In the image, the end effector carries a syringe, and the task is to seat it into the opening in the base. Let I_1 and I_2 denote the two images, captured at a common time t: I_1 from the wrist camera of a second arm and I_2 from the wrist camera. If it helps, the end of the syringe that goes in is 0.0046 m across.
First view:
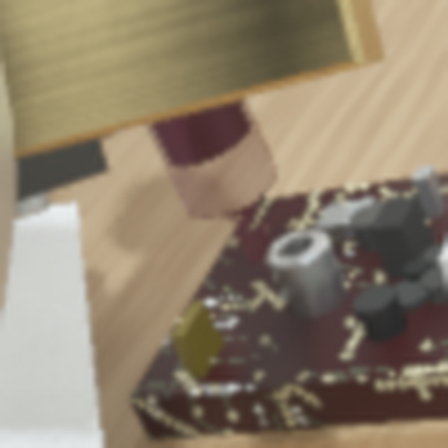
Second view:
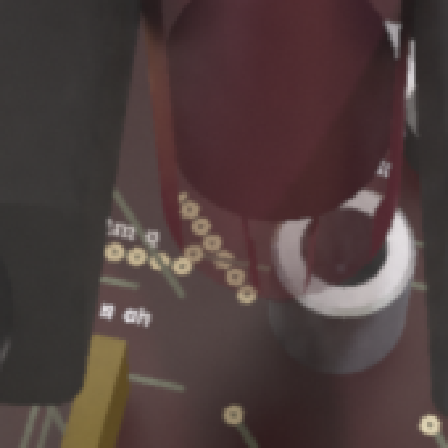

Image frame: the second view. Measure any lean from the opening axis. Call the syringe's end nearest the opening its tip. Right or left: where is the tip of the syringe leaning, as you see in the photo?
right

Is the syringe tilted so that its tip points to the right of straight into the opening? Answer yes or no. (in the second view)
yes

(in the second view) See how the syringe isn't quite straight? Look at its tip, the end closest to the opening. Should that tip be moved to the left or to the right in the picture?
Left

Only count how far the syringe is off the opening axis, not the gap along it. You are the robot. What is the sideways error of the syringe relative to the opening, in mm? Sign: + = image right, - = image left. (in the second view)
-4 mm

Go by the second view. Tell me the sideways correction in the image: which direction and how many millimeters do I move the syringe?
Right, 4 mm

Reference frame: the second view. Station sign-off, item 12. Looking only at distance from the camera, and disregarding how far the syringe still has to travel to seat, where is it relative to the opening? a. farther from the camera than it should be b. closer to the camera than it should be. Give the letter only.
b

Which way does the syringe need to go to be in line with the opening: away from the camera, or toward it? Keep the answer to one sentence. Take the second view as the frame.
It needs to go away from the camera.

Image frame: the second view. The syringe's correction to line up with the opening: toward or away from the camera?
Away
